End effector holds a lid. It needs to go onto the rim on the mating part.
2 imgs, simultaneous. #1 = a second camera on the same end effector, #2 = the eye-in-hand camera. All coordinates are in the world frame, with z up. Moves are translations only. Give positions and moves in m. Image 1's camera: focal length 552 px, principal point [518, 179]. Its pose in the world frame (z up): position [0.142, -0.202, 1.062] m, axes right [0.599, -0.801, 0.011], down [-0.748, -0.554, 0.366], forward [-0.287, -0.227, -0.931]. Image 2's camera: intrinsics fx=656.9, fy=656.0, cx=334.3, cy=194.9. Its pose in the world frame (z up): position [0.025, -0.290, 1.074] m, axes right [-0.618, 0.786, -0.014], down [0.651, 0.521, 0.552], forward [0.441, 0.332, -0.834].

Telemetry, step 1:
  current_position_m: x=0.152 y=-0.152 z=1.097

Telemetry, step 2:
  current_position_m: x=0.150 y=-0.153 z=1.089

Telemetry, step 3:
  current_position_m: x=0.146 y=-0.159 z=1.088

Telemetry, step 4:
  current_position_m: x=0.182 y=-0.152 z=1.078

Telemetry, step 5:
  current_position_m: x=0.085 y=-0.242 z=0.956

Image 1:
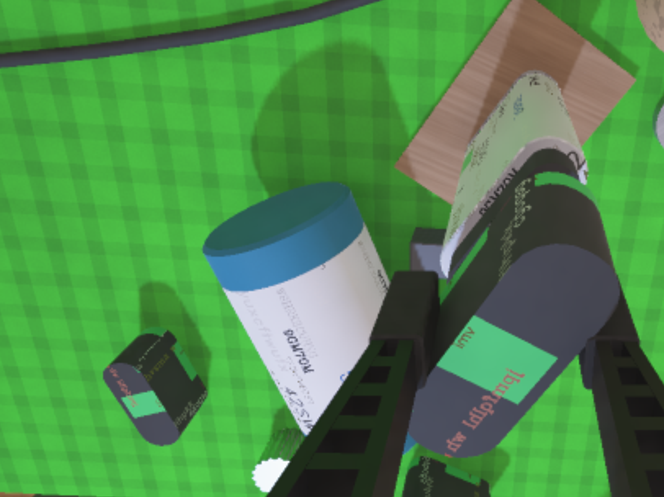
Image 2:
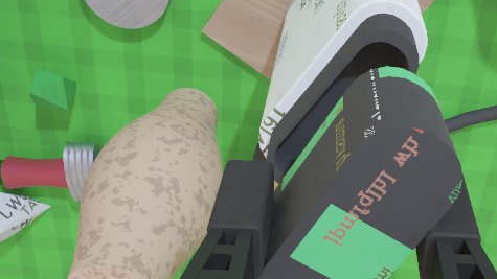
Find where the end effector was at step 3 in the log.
x=0.146 y=-0.159 z=1.088
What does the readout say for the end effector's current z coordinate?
0.956
